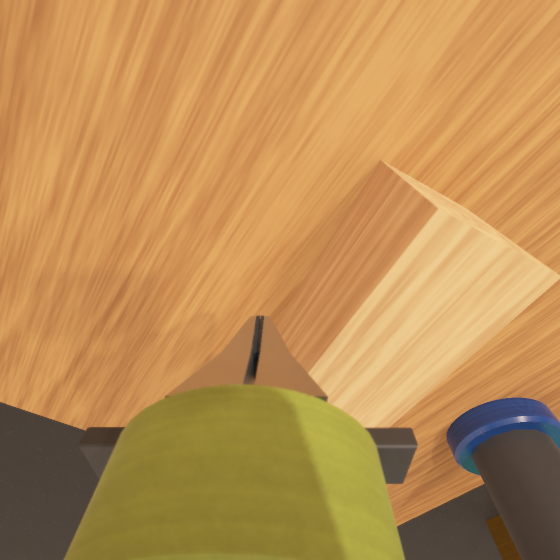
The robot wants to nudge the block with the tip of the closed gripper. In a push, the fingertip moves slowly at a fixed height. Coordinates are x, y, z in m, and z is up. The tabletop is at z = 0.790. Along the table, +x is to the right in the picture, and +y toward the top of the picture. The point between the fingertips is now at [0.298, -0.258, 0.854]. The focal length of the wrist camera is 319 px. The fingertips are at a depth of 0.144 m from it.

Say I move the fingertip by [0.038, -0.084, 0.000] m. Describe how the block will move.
It slides, and turns counterclockwise by about 30° (seen from above).
